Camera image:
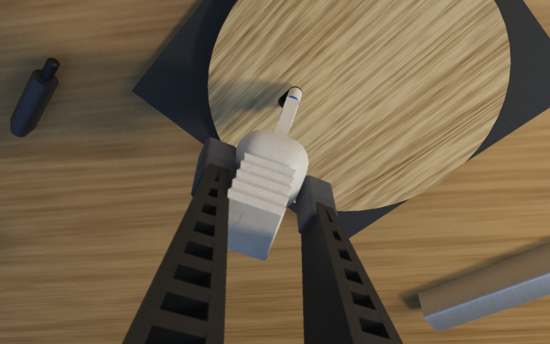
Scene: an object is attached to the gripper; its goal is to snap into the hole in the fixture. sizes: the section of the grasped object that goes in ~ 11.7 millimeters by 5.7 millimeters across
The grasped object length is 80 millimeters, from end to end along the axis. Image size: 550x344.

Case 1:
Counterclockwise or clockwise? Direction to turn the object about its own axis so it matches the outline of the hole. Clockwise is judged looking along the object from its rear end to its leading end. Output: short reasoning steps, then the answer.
Across its leading end, its midline runs from [287, 97] to [299, 101]
Matched to the hole, that would run from [289, 94] to [297, 103]
So it's rolled about 28° counterclockwise
=> clockwise
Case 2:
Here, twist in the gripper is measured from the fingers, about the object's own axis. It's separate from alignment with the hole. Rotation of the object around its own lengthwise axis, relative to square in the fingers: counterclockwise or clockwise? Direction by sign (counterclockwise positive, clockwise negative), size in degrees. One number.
12
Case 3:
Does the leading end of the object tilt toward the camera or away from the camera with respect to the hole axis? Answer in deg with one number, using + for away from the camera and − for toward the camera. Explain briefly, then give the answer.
Leading end at [293, 99]
50 mm back along its center line: [269, 167]
If it were straight, that would be at [292, 168]
The difference has a component of 1.1 px away from the camera
At about 2.43 px/mm, that's 1.1 / 2.43 = 0.5 mm
Its rear end leans asin(0.5 / 50) = 1° that way, so its leading end points toward the camera
=> -1
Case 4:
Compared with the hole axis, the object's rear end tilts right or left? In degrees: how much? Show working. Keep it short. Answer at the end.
Leading end at [293, 99]
50 mm back along its center line: [269, 167]
If it were straight, that would be at [292, 168]
The difference has a component of 23.2 px left
At about 3.01 px/mm, that's 23.2 / 3.01 = 7.7 mm
Its rear end leans asin(7.7 / 50) = 9° that way, so its leading end points right
=> 9 deg left
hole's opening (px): [290, 97]
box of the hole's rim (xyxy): [278, 86, 301, 108]
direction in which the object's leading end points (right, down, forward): [0.20, -0.59, 0.78]
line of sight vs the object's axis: 29 deg
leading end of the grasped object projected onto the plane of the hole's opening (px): [293, 94]
